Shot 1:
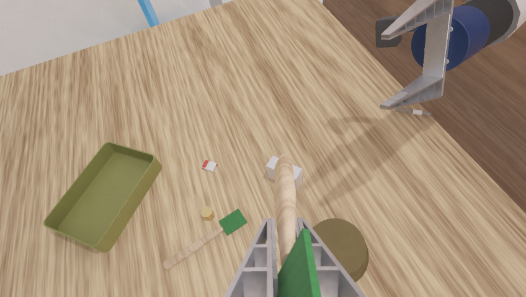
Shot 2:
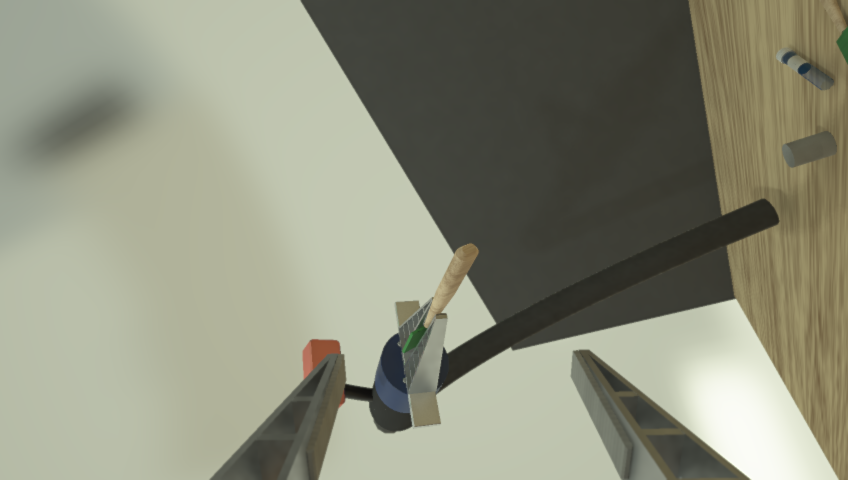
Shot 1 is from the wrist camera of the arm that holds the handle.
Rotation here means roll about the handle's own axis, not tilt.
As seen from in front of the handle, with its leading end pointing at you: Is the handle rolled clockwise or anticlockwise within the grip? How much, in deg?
anticlockwise, 24.3 deg
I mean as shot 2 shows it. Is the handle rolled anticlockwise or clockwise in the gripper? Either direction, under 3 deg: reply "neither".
anticlockwise
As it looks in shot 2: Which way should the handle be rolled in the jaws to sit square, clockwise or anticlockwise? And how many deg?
clockwise, 24.3 deg
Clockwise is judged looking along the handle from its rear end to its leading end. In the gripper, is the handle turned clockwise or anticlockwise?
clockwise
